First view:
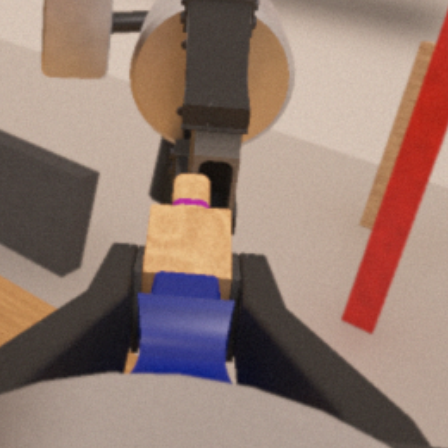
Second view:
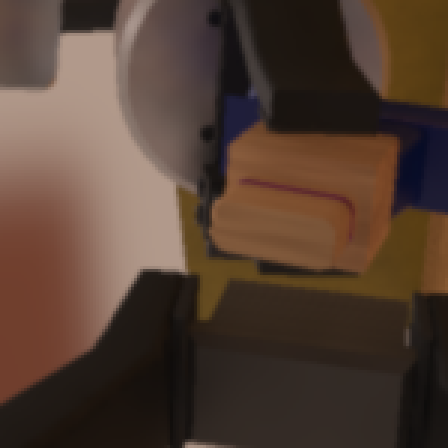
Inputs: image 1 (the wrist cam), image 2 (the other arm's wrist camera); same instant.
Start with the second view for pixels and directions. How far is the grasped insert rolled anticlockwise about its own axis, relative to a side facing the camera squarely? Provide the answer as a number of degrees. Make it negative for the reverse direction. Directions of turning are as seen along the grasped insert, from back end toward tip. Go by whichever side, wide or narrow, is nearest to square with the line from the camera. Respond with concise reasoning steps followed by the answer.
Across its tip, its midline runs from [212, 223] to [333, 247]
Square to the camera, that would run from [224, 192] to [319, 278]
So it's rolled about 34° clockwise
Answer: -34

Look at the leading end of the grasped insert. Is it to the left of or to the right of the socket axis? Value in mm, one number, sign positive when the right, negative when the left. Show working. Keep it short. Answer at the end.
Tip at [271, 235], socket at [315, 332]
Gap along the axis ≈ 20.3 mm
Pushed straight in, it lands at [251, 280]
Its miss has a component of 77.7 px to the left
Scale that way ≈ 6.3 px/mm
Offset = 77.7 / 6.3 = 12.3 mm
Answer: -12.3

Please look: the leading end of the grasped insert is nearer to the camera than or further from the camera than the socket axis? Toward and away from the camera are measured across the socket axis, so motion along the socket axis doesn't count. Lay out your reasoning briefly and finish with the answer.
The second view: tip at [271, 235], socket at [315, 332]
The first view: tip at [190, 201], socket at [213, 192]
Let g be the gap along the axis, d the offset away from the second view's camera, and s the offset to the right in the second view
s ≈ -12.3 mm
In the second view it looks 14.1 mm out along the axis: 0.45 g - 0.89 d - 0.07 s = 14.1
In the first view it looks 3.0 mm out along the axis: 0.6 g - 0.14 d + 0.79 s = 3.0
Solving: g = 20.1 mm, d = -4.7 mm
Answer: Nearer

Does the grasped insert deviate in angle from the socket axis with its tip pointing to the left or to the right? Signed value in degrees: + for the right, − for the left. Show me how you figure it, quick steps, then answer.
Tip at [271, 235]
50 mm back along its center line: [339, 160]
If it were straight, that would be at [308, 155]
The difference has a component of 31.3 px to the right
At about 4.54 px/mm, that's 31.3 / 4.54 = 6.9 mm
Its back end leans asin(6.9 / 50) = 8° that way, so its tip points to the left
Answer: -8

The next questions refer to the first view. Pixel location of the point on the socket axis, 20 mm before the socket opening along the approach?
[212, 231]

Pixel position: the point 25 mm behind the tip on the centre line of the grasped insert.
[186, 268]

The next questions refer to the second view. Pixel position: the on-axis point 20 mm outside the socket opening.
[329, 282]

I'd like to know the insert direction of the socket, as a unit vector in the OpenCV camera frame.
[-0.22, 0.25, -0.94]

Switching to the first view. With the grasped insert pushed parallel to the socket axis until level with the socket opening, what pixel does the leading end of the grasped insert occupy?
[193, 163]

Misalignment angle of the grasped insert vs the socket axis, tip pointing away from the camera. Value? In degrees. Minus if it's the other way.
-8

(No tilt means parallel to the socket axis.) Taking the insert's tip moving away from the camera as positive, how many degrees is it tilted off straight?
-8°
